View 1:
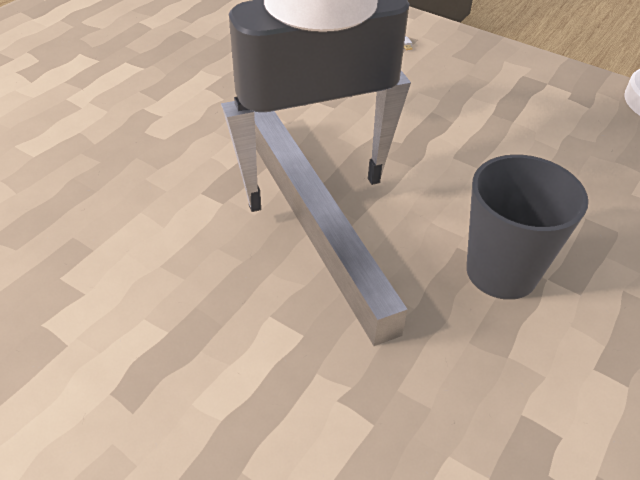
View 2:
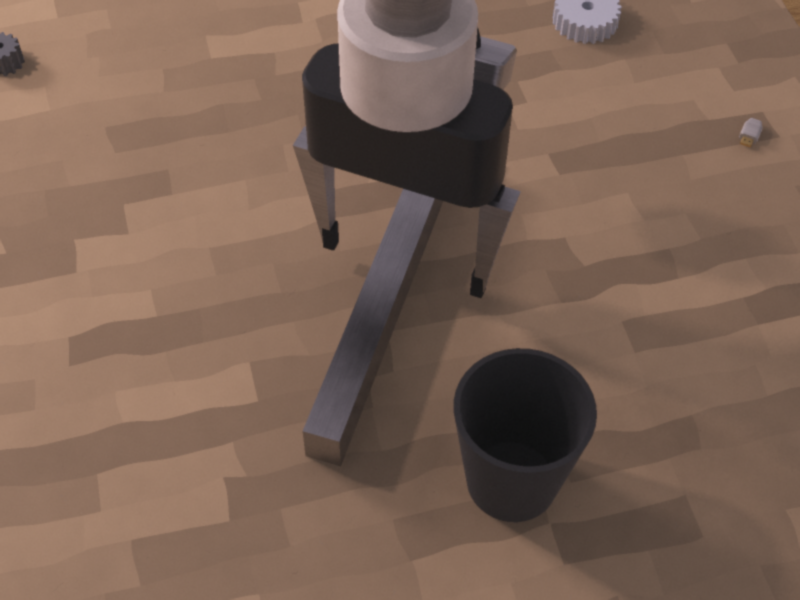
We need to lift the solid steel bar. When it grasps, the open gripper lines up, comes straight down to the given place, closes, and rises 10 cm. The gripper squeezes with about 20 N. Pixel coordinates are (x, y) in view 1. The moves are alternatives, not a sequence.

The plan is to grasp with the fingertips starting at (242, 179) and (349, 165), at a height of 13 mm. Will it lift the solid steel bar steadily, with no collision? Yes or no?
No

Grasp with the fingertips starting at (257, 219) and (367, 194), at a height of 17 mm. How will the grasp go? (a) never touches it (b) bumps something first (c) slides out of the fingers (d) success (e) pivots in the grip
d

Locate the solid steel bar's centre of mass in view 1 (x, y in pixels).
(313, 207)

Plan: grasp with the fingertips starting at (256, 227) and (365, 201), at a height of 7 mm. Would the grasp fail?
No

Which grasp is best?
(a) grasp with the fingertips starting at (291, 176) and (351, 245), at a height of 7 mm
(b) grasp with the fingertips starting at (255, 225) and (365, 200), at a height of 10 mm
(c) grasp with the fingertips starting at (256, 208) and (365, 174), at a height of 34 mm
(b)

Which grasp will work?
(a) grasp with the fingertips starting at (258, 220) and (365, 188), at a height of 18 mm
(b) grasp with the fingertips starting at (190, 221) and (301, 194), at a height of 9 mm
(a)

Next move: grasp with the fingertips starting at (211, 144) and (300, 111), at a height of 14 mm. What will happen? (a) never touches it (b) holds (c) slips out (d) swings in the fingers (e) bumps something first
d

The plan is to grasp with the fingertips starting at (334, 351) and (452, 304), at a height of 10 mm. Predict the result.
It swings in the fingers, since they grip too far from its center of mass.
